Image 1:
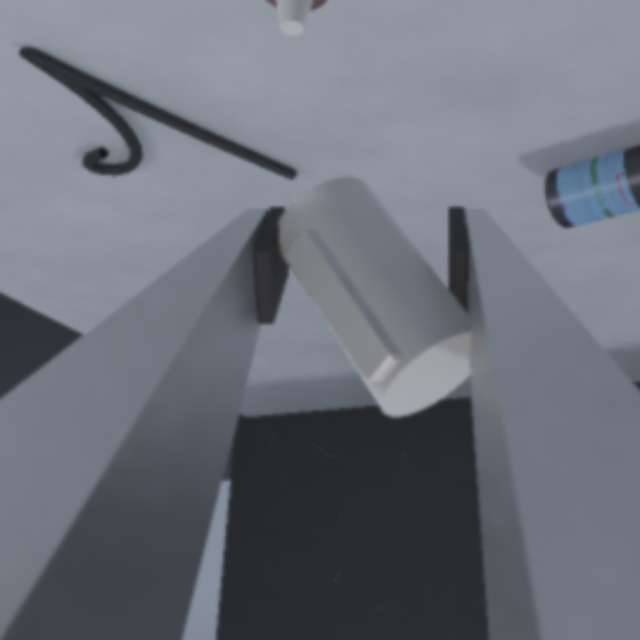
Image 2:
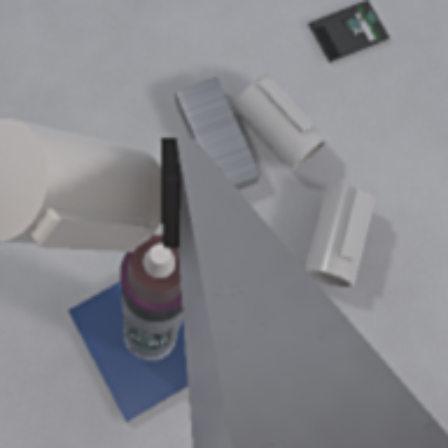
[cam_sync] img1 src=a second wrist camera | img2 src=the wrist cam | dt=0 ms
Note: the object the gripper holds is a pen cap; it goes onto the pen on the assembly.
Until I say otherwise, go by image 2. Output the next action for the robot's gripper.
Swing the pen cap's back end 32.3 deg right and 8.8 deg up in the image, pivoting on its leading end. Shift the pen cap 7 mm right and 2 mm down in the image. Then push it straight on.
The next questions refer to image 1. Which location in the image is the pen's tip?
[292, 28]
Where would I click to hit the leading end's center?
[323, 216]
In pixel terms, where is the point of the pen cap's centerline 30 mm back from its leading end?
[430, 367]
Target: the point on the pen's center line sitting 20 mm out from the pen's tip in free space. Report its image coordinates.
[283, 130]
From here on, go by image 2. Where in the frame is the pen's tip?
[160, 254]
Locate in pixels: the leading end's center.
[125, 197]
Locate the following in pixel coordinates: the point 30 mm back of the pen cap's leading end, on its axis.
[5, 180]
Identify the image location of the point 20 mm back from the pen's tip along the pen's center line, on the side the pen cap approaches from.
[163, 230]
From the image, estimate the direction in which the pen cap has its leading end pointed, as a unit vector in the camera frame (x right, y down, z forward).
[0.53, 0.15, 0.83]
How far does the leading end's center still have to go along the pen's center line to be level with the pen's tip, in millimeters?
34 mm
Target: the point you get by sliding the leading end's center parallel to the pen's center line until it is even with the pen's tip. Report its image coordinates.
[126, 242]
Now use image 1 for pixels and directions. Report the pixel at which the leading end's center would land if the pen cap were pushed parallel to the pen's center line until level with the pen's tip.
[333, 36]
